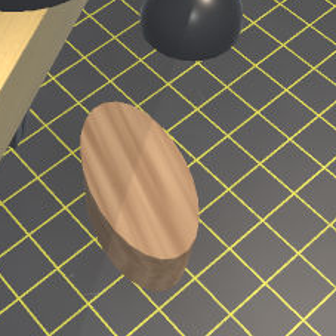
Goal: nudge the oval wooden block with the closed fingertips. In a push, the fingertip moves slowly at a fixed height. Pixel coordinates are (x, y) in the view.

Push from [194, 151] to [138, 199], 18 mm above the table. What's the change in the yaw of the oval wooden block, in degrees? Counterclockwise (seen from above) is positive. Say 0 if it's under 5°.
0
